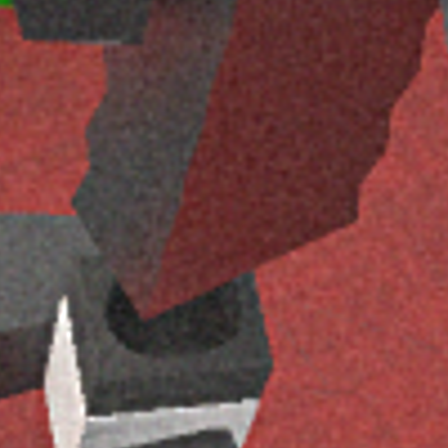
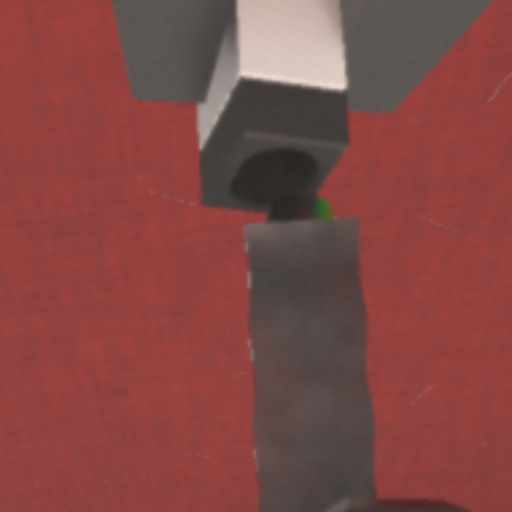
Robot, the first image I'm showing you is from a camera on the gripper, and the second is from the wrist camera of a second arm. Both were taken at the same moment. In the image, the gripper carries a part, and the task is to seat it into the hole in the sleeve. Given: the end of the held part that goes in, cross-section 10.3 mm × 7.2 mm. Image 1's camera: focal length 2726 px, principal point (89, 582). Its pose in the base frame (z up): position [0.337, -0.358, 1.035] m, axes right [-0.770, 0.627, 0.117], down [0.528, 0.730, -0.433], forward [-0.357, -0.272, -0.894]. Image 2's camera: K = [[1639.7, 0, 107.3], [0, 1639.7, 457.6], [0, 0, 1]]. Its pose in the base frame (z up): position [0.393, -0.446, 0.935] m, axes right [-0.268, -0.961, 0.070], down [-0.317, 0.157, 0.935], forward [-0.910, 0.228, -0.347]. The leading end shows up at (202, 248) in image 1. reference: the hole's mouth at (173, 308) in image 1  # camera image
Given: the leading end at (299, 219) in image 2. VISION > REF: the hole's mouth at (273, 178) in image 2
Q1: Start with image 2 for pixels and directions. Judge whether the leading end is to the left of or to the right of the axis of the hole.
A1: Right
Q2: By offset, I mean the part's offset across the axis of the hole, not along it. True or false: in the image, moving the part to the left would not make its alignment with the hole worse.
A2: True
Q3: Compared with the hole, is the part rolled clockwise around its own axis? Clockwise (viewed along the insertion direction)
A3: No
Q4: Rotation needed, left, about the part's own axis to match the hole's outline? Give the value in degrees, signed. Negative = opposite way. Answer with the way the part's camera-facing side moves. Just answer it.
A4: -20.4
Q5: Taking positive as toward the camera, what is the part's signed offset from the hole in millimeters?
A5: -3.8 mm
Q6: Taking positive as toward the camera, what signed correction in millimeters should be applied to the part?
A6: +3.8 mm
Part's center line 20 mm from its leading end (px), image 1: (244, 115)
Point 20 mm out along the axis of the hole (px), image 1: (212, 182)
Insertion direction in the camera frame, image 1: [-0.11, 0.37, 0.92]
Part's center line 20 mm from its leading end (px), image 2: (309, 392)
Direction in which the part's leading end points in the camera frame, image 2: [-0.01, -0.93, 0.38]
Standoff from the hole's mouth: 2.8 mm
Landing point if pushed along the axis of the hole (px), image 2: (298, 196)
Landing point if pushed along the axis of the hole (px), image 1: (197, 264)
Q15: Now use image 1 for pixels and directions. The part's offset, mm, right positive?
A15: 0.8 mm
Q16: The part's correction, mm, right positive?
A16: -0.8 mm
